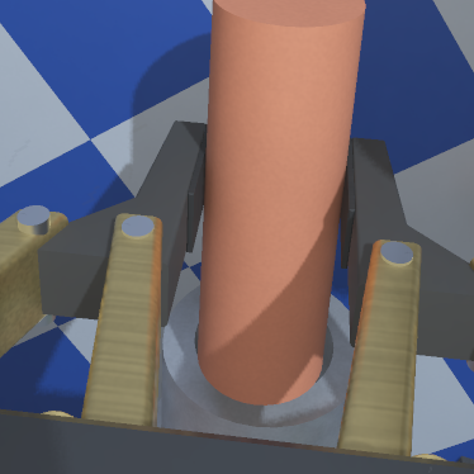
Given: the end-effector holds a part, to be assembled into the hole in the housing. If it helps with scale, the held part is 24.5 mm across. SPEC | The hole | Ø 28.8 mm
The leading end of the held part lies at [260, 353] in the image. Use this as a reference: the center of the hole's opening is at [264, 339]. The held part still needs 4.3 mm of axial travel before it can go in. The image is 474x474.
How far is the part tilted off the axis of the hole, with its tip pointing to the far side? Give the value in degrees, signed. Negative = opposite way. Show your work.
If it were straight, the part would be seen about 44° from end-on
It's seen about 45° from end-on
Its tail end leans 45 - 44 = 1° to the far side, so its tip points to the near side
Answer: -1

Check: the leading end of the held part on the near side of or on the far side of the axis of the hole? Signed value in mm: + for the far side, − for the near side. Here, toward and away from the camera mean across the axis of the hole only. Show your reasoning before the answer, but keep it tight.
Tip at [260, 353], hole at [264, 339]
Gap along the axis ≈ 4.3 mm
Pushed straight in, it lands at [258, 369]
Its miss has a component of 30.4 px to the near side
Scale that way ≈ 3.86 px/mm
Offset = 30.4 / 3.86 = 7.9 mm
Answer: -7.9
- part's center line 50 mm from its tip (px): [278, 129]
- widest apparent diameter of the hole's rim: 139 px
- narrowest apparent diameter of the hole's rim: 106 px
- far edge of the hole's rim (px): [268, 291]
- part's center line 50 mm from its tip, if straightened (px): [277, 133]
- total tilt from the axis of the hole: 1°
